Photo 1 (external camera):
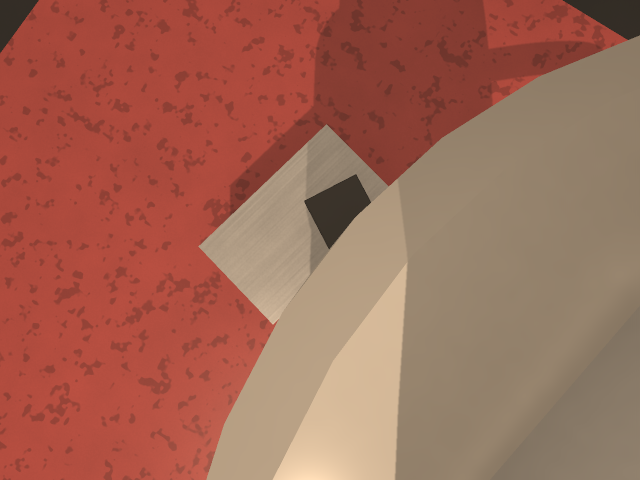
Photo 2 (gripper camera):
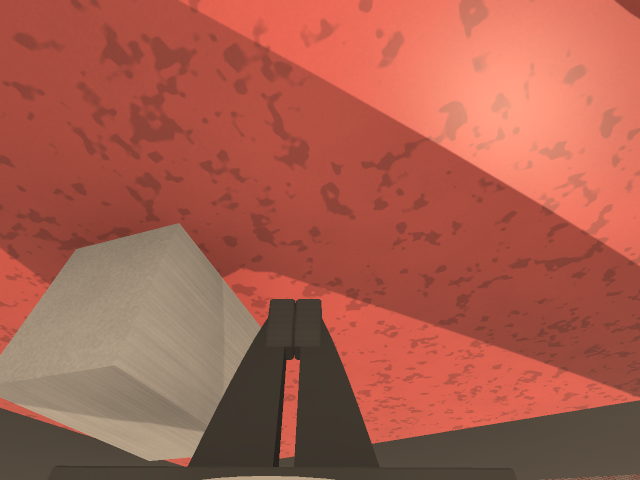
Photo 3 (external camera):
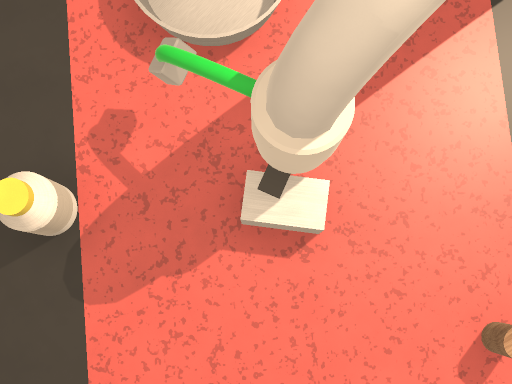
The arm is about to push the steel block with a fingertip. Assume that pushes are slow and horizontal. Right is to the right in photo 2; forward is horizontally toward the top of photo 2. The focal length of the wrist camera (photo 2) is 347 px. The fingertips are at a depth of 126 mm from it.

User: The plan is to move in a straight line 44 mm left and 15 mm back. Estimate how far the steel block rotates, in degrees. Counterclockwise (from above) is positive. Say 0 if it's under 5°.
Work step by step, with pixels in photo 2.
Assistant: The push goes from (296, 306) to (187, 327).
In photo 2, it goes mostly left.
The center of mass is at (162, 351). Projected to the push's height, it's at (171, 328).
The push's line passes through the center of mass.
Pushing left, through the center of mass, slides it with almost no turn.
Answer: 0

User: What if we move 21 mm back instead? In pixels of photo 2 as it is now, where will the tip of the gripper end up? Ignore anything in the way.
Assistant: (298, 336)

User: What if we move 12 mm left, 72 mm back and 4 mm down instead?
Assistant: (280, 381)
